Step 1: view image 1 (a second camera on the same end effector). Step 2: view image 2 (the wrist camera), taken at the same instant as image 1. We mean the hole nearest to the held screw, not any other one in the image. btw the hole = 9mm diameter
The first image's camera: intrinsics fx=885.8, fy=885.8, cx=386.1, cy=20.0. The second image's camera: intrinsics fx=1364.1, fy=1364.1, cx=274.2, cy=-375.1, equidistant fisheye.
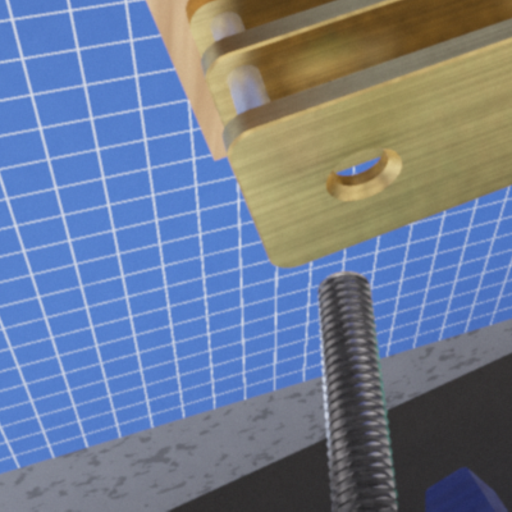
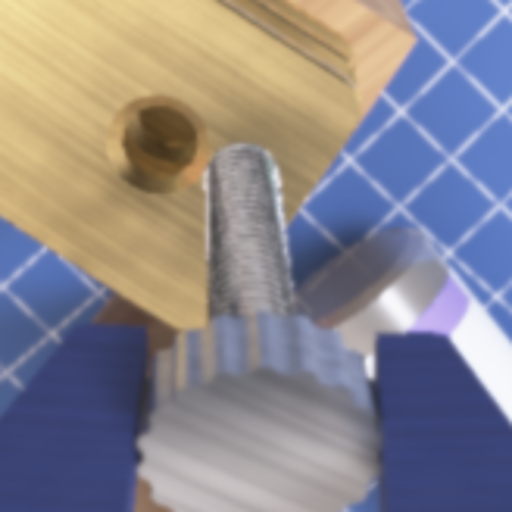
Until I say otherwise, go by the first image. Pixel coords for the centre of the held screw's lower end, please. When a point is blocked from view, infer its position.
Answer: [343, 287]
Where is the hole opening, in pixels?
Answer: [364, 175]
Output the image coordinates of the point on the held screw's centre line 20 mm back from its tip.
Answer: [356, 417]
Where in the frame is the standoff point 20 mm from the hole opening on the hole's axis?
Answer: [411, 288]
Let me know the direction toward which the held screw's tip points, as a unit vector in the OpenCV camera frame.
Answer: [-0.12, -0.58, 0.80]
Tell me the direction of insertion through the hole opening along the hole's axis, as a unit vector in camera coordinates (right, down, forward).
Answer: [-0.34, -0.66, 0.67]
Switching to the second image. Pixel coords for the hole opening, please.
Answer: [158, 145]
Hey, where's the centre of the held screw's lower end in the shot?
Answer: [242, 172]
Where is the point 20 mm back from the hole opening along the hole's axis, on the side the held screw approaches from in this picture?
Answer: [136, 193]
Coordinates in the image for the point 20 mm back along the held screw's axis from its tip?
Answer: [248, 277]
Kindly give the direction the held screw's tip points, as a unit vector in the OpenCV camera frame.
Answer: [-0.05, -0.13, 0.99]
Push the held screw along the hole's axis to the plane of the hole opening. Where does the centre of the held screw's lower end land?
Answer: [248, 142]
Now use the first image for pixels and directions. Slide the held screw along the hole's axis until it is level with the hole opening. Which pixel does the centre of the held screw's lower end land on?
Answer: [318, 215]
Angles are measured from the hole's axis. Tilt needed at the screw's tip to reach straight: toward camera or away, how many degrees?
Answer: Toward, 10°
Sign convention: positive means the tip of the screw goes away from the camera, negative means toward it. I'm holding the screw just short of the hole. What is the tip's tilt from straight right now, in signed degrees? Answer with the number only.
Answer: 10
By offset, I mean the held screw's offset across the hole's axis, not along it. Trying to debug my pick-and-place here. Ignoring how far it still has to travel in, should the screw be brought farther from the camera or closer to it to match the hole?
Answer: Closer
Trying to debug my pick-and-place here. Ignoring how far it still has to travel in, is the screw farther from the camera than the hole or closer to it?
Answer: Farther
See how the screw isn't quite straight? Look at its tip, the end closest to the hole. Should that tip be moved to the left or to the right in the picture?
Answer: Left
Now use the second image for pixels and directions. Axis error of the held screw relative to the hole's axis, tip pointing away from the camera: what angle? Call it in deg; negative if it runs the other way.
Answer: -12
